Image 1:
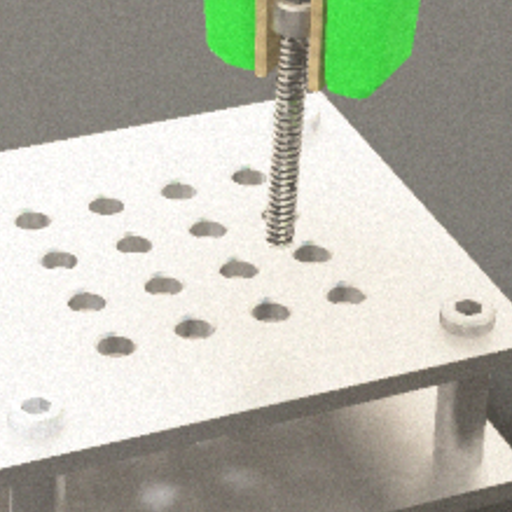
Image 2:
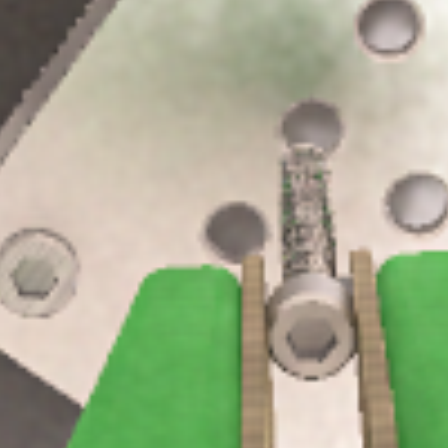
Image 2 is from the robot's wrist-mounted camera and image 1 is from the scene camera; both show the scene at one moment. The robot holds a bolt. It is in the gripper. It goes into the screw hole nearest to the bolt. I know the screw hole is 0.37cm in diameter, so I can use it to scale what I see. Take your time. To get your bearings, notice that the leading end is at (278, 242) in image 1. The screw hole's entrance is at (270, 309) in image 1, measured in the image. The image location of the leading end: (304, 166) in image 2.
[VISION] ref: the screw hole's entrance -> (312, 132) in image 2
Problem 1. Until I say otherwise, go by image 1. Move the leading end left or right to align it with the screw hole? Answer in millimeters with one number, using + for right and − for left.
-1

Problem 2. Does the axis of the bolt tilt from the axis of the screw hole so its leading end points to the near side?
yes

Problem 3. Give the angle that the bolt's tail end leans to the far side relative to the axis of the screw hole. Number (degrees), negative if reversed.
4

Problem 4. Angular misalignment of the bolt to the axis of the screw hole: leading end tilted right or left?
left

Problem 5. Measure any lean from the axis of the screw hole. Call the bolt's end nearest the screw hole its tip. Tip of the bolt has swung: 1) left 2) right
1
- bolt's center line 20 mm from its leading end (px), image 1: (294, 52)
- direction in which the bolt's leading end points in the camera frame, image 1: [-0.07, 0.93, 0.36]
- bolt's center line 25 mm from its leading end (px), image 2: (311, 335)
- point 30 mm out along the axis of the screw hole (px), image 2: (324, 281)
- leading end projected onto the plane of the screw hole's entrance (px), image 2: (302, 133)
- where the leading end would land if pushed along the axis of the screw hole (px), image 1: (276, 311)

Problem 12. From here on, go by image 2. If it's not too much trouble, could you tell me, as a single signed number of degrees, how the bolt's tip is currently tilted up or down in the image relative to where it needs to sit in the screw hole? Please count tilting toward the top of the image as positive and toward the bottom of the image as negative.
+4°

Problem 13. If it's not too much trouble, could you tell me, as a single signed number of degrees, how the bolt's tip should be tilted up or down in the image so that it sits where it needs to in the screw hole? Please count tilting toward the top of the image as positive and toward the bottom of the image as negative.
-4°
